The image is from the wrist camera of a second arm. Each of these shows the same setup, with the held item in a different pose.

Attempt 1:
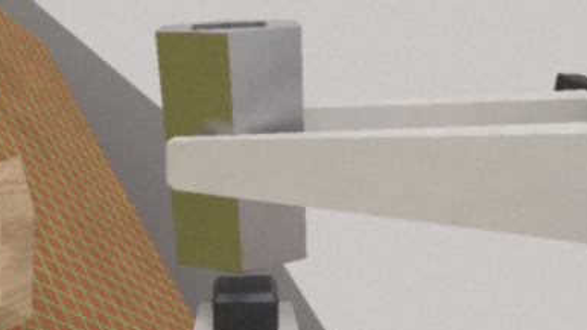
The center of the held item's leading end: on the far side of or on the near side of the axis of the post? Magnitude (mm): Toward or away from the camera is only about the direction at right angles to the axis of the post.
Far side, 3.6 mm

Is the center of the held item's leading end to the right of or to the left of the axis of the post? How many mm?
Left, 0.4 mm

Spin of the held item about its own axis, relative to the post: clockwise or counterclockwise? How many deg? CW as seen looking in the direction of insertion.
0°

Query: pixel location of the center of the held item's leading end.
(242, 250)

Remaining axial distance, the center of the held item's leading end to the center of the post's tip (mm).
5.7 mm

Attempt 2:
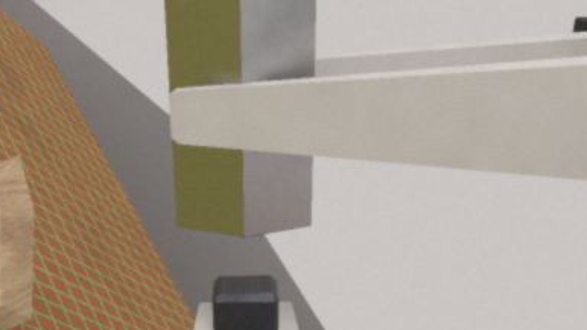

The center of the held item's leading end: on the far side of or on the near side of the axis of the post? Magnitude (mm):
0.0 mm

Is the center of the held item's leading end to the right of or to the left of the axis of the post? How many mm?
0.0 mm

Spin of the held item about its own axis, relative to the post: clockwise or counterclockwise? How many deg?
0°

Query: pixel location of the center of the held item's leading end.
(244, 216)

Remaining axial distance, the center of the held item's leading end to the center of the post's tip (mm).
13.4 mm

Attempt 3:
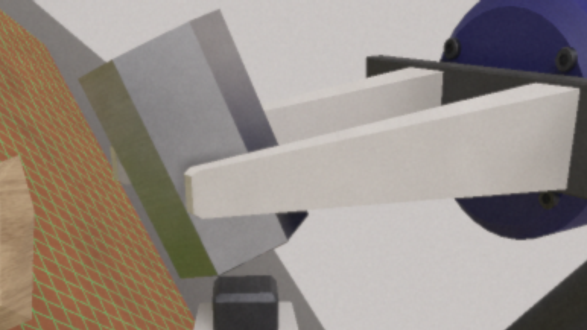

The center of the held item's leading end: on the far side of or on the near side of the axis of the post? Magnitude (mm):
Far side, 3.8 mm

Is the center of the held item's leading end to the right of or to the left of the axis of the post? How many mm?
Right, 0.1 mm

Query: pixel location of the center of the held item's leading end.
(245, 247)

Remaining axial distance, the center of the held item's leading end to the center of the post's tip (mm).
6.1 mm

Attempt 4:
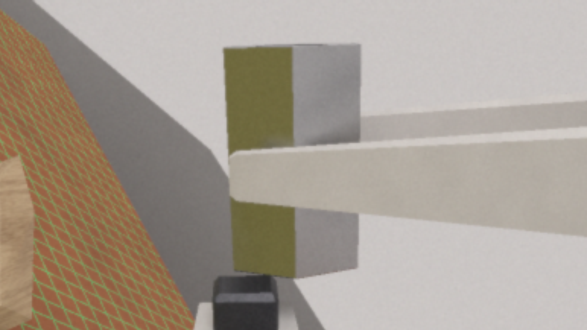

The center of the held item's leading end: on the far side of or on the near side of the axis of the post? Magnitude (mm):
Far side, 8.4 mm

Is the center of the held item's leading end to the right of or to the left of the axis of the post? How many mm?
Right, 10.0 mm

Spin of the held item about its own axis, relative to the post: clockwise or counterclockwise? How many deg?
Clockwise, 3°

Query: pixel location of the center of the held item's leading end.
(295, 260)

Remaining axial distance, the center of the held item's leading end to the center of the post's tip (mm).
2.0 mm

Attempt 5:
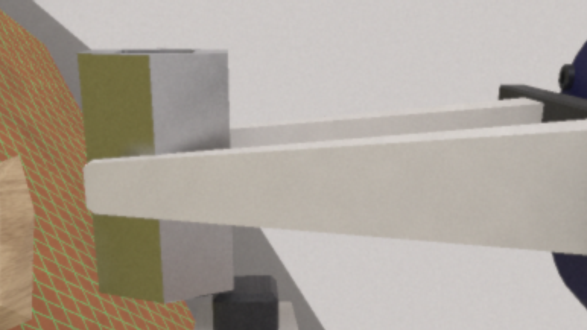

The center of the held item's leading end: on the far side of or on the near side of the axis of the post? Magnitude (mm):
Near side, 2.8 mm

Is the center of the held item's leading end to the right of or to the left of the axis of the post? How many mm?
Left, 14.6 mm

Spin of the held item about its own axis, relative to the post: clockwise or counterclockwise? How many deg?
Counterclockwise, 1°

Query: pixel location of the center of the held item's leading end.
(169, 281)

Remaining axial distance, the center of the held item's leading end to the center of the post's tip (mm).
2.0 mm

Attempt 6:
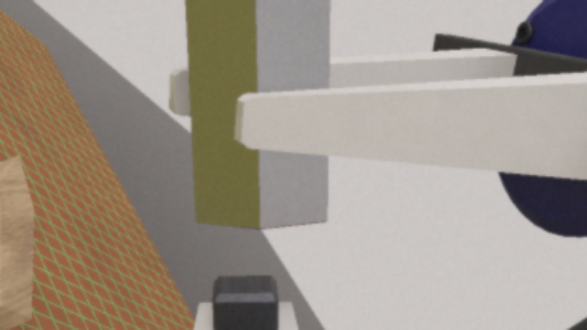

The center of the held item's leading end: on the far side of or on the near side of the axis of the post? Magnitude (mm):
Far side, 3.1 mm

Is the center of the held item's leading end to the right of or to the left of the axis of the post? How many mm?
Right, 3.6 mm

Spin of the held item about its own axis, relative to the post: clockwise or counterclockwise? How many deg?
Clockwise, 3°

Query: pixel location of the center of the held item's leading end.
(262, 216)

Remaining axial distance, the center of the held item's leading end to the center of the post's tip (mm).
12.6 mm

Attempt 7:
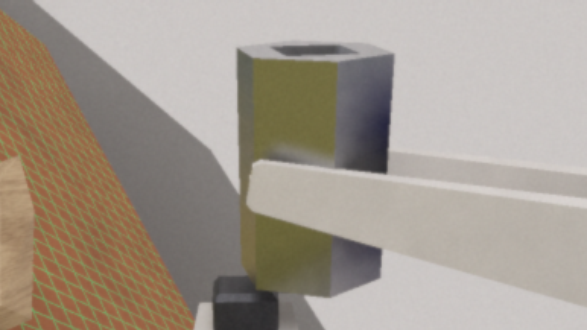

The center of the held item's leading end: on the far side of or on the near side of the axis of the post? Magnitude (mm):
Far side, 1.2 mm

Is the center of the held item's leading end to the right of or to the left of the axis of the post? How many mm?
Right, 12.6 mm

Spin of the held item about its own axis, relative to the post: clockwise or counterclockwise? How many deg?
Counterclockwise, 11°

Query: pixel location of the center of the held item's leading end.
(309, 272)

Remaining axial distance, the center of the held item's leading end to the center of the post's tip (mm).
2.1 mm
